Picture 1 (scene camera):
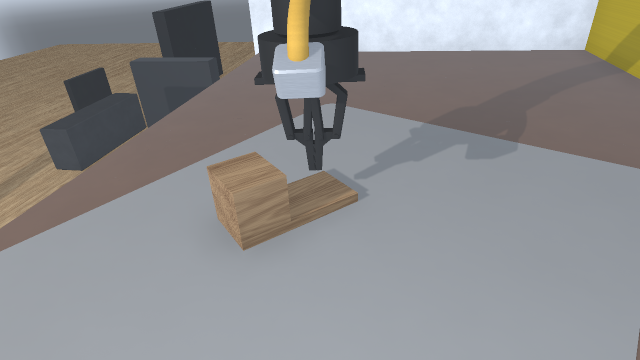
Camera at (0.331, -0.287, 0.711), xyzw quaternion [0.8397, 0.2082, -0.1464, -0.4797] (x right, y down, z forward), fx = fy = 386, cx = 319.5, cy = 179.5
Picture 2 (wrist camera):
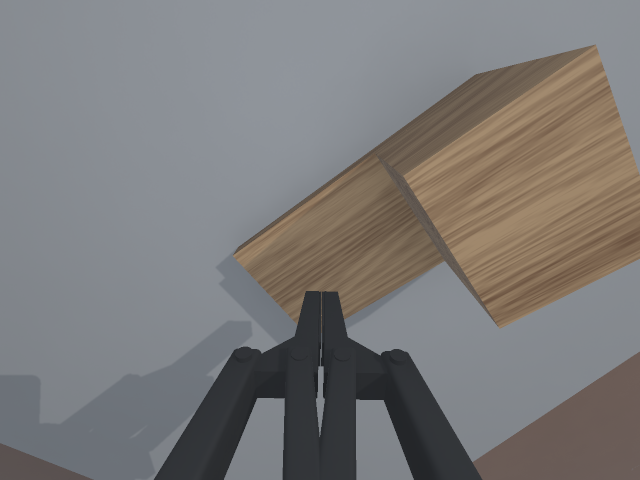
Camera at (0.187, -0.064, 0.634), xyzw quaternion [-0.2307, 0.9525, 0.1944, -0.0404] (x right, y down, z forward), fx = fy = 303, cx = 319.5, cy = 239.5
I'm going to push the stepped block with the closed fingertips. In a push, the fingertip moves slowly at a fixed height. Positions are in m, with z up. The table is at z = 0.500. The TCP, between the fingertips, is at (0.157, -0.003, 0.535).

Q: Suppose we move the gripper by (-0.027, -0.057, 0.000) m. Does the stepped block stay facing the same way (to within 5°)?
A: Yes
